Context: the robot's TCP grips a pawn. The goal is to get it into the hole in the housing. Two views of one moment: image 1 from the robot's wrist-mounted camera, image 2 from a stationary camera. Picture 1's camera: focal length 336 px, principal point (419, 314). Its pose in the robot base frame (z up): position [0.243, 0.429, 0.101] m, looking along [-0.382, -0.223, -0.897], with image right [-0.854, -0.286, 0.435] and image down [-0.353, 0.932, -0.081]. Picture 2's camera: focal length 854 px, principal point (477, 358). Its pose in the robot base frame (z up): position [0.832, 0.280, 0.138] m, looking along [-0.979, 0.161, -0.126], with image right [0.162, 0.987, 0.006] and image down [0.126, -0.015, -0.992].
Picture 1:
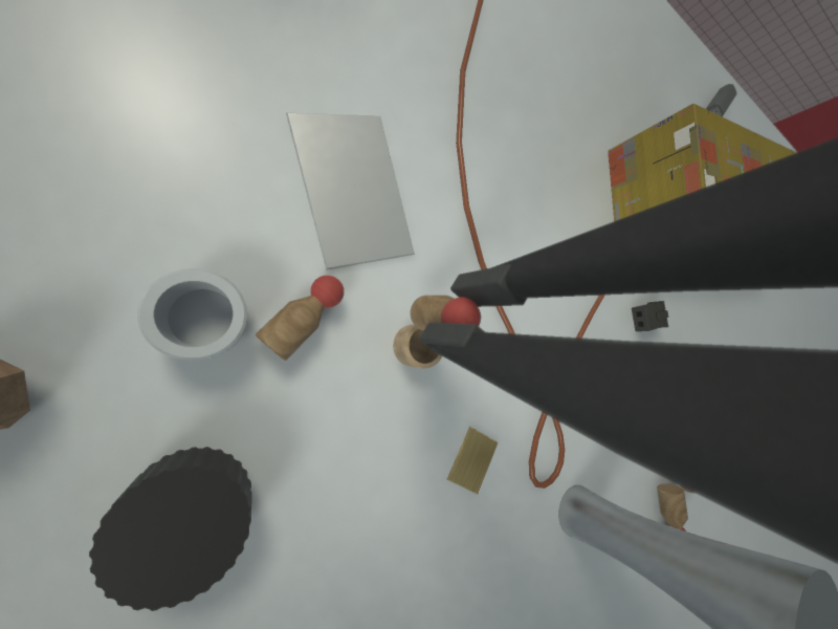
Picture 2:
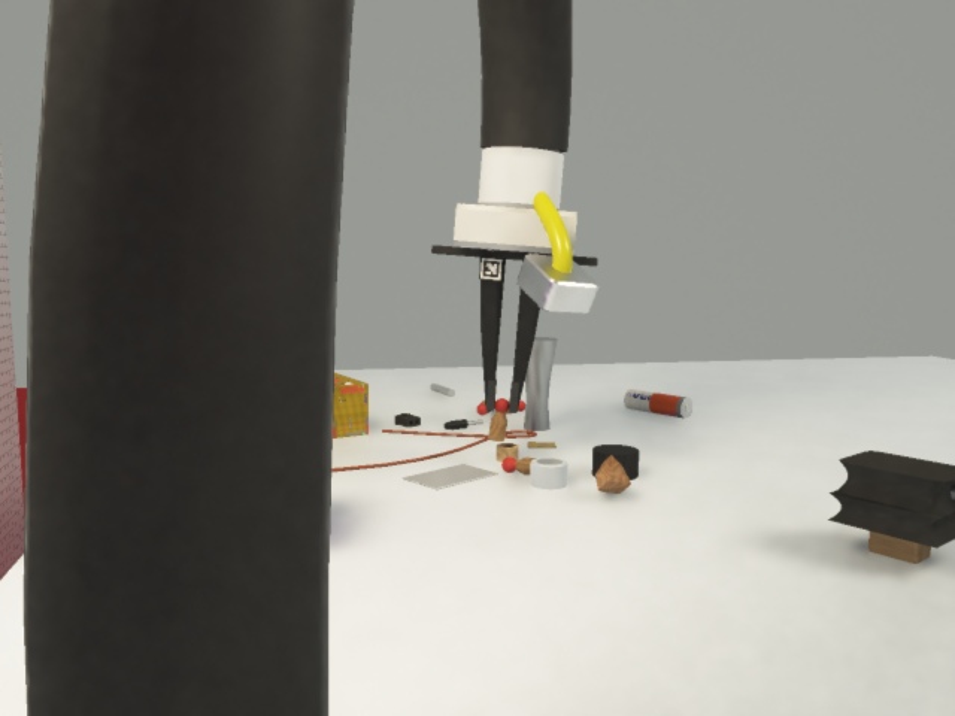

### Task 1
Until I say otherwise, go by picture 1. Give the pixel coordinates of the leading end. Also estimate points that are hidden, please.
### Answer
(426, 312)
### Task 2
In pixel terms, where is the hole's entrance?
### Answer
(425, 345)
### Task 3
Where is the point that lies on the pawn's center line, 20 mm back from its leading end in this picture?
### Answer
(450, 315)
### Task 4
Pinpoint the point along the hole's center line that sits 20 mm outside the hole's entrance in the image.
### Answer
(452, 345)
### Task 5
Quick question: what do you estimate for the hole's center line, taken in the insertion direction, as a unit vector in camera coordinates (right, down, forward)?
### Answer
[-0.43, 0.08, 0.90]
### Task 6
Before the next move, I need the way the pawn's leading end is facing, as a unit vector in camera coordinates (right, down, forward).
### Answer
[-0.35, -0.05, 0.93]
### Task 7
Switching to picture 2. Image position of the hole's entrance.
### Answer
(507, 445)
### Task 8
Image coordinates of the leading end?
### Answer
(496, 439)
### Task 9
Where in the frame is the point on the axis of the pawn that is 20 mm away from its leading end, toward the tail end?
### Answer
(500, 414)
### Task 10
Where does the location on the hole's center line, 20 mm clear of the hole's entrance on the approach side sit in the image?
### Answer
(507, 420)
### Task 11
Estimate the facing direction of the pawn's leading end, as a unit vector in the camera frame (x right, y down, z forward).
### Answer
[-0.17, 0.98, 0.14]
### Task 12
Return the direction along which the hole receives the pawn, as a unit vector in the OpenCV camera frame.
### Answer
[-0.01, 0.99, 0.13]
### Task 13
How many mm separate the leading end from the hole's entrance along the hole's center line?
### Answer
6.4 mm
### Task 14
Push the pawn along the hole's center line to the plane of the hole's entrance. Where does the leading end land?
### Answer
(495, 447)
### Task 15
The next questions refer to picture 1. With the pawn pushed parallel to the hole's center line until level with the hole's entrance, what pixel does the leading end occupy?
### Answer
(418, 314)
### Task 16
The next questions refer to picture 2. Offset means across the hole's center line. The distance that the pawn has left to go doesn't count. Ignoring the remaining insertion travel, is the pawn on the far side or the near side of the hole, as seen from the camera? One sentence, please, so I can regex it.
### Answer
It is on the near side.
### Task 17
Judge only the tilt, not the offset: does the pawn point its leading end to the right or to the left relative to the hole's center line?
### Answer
Left
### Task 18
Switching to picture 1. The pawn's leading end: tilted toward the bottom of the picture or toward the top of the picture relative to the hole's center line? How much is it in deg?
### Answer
7 deg up
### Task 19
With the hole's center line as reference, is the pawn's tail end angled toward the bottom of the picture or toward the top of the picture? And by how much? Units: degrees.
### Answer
7 deg down
